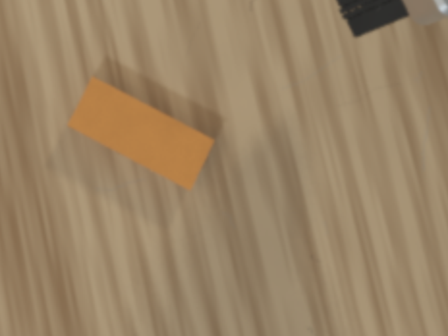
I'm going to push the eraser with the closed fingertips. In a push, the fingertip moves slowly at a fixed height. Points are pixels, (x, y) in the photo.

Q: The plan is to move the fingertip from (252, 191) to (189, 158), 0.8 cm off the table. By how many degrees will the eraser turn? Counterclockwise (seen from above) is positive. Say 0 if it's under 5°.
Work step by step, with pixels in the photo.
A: In the photo, it goes mostly left.
The center of mass is at (139, 132).
The push's line passes through the center of mass.
Pushing left, through the center of mass, slides it with almost no turn.
Answer: 0
